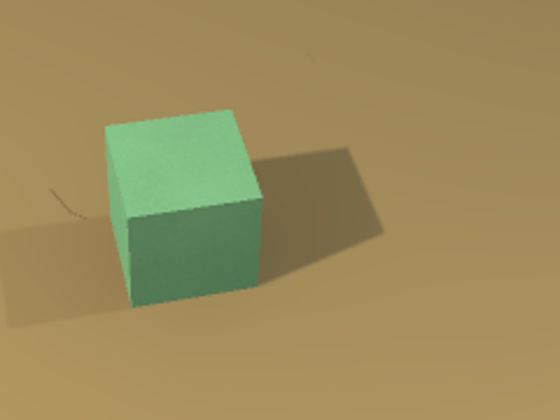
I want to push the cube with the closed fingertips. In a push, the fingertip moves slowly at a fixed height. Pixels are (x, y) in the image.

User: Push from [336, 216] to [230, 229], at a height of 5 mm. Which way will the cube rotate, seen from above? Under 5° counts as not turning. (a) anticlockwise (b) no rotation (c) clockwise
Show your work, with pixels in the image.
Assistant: In the image, it goes mostly left.
The center of mass is at [182, 207]. Projected to the push's height, it's at [182, 236].
The push's line passes through the center of mass.
Pushing left, through the center of mass, slides it with almost no turn.
Answer: b
